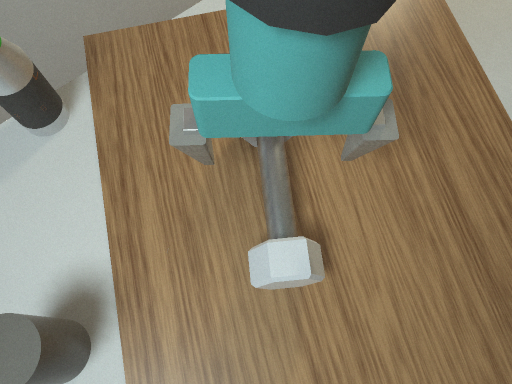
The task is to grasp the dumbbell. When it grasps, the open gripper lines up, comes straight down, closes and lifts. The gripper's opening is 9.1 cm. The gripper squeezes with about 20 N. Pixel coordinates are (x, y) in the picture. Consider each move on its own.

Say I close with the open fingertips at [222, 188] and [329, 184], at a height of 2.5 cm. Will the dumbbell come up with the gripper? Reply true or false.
true

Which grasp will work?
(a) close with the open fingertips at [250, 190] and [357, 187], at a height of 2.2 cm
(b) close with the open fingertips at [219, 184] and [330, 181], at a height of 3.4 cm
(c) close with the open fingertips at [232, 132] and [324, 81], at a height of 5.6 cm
(a)

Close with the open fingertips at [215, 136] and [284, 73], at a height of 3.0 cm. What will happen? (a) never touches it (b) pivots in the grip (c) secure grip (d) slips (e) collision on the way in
d

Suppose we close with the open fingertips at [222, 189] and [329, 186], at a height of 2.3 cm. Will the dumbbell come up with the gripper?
Yes

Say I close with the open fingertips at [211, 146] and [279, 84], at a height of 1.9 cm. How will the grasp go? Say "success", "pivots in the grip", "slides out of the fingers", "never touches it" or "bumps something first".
slides out of the fingers

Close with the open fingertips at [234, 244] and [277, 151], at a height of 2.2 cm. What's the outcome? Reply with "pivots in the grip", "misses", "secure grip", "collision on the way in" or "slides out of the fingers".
collision on the way in
